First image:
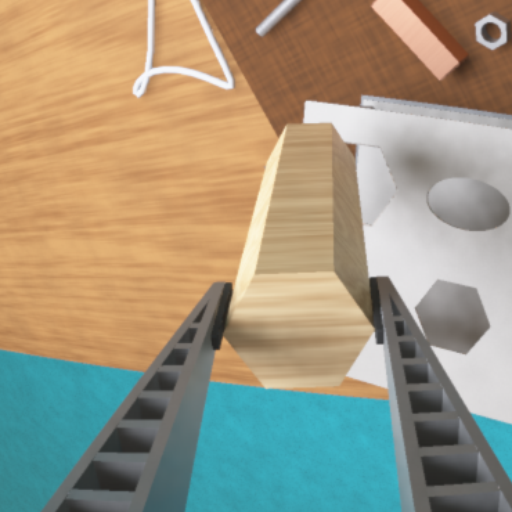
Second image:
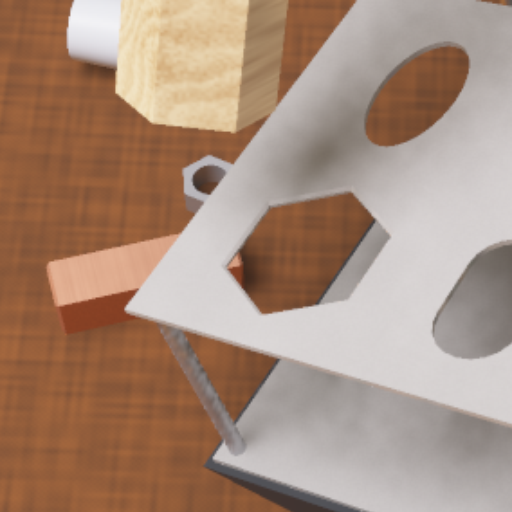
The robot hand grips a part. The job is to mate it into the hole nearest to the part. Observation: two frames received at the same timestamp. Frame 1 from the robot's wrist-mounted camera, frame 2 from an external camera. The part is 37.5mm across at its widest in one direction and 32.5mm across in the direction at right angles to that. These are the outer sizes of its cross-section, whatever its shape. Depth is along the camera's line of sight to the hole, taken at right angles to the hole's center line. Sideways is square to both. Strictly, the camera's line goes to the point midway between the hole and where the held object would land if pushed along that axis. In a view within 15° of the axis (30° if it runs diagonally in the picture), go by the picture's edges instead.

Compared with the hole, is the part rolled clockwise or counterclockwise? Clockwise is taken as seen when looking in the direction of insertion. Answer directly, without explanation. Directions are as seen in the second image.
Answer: Counterclockwise
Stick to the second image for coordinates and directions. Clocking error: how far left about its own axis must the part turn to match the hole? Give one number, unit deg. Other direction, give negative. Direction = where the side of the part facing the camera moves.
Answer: 5.3
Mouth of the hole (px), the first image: [355, 183]
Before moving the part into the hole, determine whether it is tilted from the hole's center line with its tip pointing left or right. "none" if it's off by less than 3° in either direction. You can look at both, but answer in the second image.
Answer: Left
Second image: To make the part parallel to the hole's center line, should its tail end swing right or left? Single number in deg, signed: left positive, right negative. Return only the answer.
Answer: 28.3
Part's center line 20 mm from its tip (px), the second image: [203, 19]
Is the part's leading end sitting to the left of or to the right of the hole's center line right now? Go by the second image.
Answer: Left
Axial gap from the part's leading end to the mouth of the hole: 46.2 mm
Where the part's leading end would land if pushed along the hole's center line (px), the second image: [259, 234]
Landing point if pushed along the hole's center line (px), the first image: [359, 152]
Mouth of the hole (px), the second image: [306, 249]
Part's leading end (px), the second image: [196, 101]
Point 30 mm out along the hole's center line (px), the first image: [325, 190]
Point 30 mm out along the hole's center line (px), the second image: [268, 164]
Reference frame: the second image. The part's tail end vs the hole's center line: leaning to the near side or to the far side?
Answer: Far side
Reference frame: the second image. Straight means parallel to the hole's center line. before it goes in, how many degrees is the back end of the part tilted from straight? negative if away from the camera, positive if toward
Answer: -13.3°
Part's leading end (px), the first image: [311, 160]
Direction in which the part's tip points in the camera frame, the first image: [-0.03, -0.37, 0.93]
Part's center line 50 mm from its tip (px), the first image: [308, 200]
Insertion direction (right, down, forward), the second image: [0.24, 0.59, 0.77]
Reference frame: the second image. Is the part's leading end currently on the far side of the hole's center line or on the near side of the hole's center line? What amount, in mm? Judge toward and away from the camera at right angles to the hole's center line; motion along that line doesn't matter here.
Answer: Far side, 12.3 mm
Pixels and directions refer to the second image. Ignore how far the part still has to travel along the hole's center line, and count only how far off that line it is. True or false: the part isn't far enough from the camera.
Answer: False
